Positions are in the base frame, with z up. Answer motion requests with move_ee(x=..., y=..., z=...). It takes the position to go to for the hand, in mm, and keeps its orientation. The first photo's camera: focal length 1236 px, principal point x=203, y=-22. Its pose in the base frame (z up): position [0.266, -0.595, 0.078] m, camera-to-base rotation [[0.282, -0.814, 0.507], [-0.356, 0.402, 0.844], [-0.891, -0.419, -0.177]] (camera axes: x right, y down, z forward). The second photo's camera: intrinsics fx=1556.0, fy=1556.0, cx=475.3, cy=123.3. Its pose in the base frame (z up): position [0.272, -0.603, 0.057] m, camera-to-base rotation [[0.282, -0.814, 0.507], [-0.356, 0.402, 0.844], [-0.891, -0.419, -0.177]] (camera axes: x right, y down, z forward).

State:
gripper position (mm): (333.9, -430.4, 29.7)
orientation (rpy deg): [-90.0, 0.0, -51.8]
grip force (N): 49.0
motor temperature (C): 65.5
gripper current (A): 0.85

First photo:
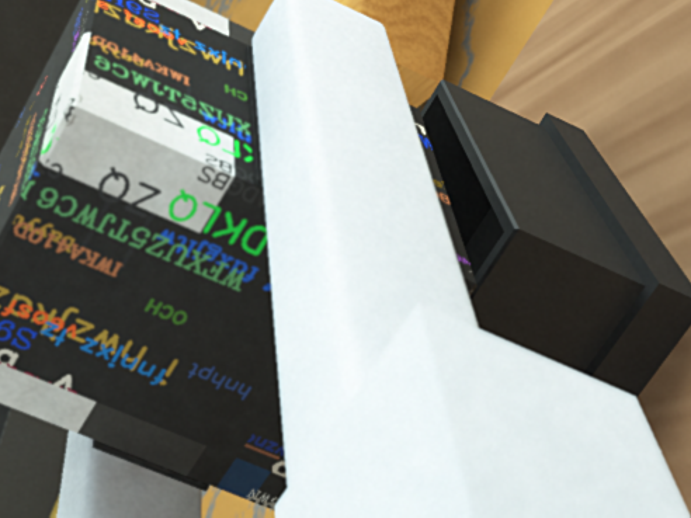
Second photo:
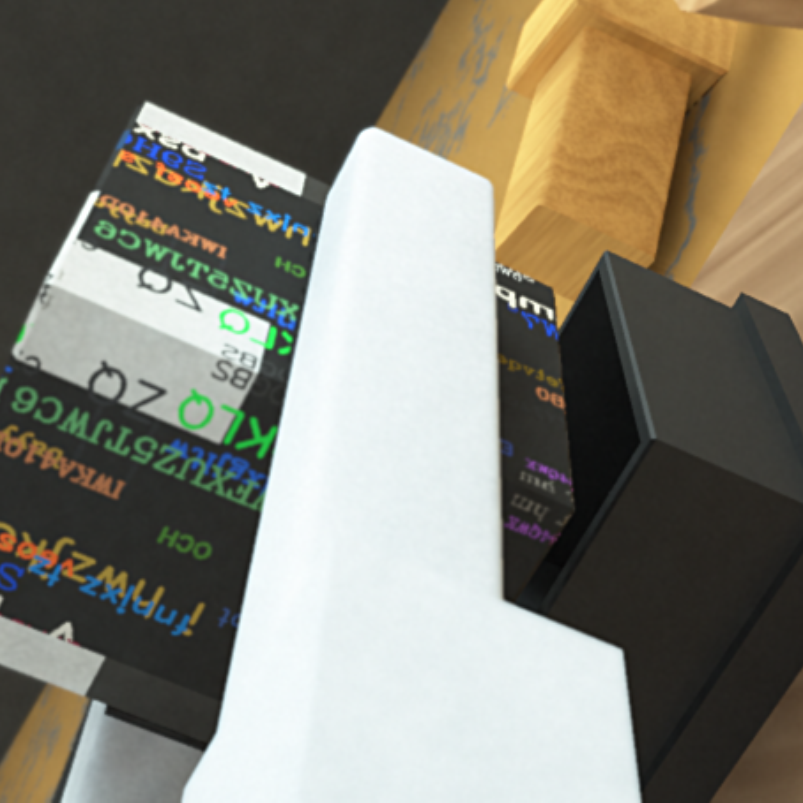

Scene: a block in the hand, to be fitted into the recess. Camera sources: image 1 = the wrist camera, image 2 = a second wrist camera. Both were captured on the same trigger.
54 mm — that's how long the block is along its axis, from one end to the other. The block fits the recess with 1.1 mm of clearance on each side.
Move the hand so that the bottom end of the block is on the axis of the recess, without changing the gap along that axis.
move_ee(x=347.2, y=-413.3, z=29.7)
